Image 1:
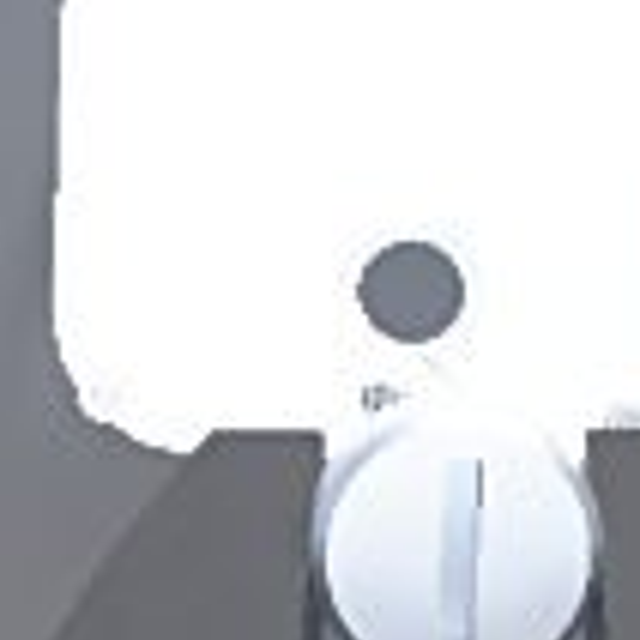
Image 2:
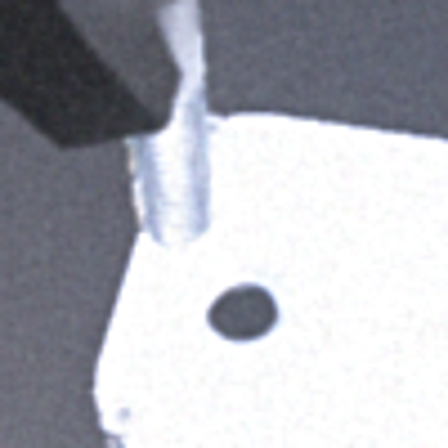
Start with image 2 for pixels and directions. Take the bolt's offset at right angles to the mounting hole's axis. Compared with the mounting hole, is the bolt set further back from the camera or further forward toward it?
Further back

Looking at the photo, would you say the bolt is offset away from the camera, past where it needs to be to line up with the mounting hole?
Yes

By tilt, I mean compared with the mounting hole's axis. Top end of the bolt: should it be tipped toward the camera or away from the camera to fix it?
away

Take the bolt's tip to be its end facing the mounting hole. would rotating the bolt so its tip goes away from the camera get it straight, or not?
no

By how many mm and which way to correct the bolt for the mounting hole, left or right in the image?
8 mm right

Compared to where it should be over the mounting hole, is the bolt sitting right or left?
left
